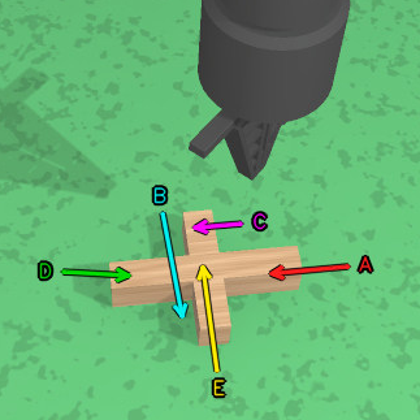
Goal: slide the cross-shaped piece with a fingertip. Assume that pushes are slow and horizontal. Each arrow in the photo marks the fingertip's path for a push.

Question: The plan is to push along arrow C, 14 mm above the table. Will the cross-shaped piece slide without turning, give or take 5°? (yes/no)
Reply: no
